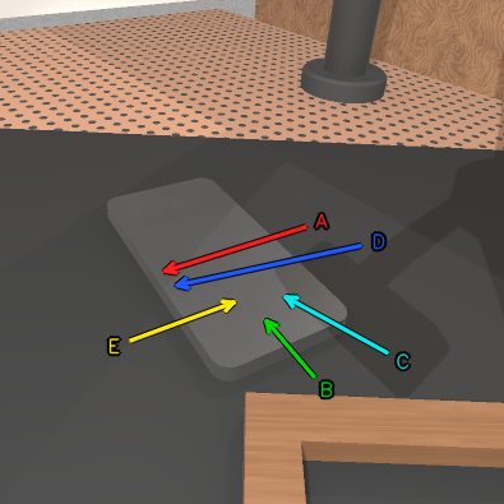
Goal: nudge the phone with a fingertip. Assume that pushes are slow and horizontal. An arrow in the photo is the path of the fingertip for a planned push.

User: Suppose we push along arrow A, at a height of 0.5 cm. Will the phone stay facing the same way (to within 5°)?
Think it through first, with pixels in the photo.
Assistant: The push goes from [305, 227] to [165, 271].
In the photo, it goes mostly left.
The center of mass is at [212, 256].
The push's line passes through the center of mass.
Pushing left, through the center of mass, slides it with almost no turn.
Answer: Yes.
